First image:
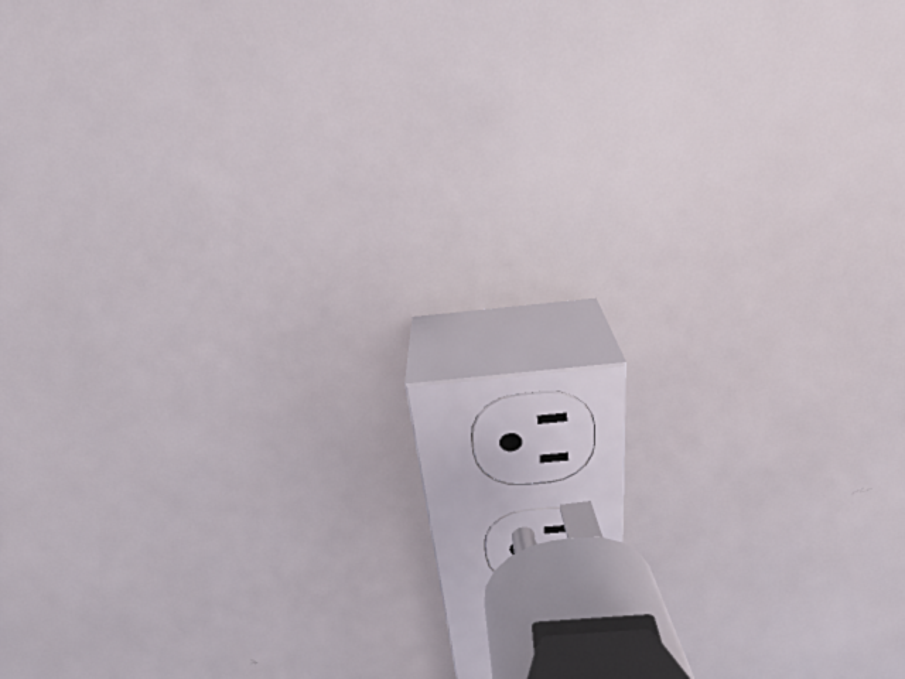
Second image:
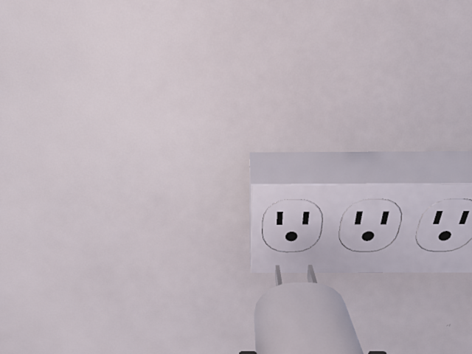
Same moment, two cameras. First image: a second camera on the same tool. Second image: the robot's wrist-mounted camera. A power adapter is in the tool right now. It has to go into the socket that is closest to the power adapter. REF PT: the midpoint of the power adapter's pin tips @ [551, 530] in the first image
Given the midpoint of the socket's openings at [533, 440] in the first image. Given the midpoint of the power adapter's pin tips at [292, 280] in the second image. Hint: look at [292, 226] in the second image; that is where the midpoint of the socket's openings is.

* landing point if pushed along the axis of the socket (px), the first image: [531, 426]
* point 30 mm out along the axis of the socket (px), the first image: [548, 524]
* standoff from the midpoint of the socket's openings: 36.3 mm
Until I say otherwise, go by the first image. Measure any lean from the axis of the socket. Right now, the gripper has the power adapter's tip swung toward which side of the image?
Left
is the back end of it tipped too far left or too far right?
right
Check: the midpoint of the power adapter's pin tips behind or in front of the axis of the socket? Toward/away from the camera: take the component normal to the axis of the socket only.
in front
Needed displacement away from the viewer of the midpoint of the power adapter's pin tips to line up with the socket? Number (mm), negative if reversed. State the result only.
+4.6
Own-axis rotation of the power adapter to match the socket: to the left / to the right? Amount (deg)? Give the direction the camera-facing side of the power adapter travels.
0°
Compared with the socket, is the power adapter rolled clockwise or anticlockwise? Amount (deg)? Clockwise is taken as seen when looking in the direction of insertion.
0°
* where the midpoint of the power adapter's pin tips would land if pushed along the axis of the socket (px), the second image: [282, 227]
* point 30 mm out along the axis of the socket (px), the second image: [301, 269]
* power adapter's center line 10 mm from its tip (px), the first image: [560, 568]
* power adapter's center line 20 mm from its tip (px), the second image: [300, 321]
